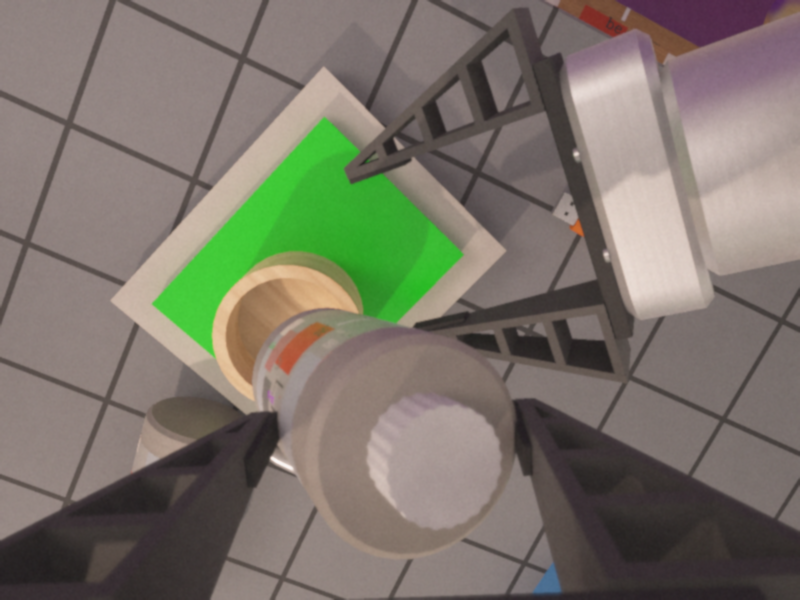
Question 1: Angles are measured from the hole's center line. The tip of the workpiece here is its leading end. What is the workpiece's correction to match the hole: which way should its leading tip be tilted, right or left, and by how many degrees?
Right, 14 degrees
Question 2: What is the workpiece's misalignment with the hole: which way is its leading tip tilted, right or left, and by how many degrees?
Left, 14 degrees
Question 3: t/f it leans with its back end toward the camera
true
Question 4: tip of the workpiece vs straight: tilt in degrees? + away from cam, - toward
+14°
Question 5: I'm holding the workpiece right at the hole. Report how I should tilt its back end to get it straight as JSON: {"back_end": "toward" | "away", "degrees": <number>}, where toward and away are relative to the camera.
{"back_end": "away", "degrees": 14}
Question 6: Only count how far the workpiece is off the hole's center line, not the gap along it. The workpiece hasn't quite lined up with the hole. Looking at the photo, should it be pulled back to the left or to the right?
It should be pulled back to the left.
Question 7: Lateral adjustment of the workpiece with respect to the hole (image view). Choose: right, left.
Left
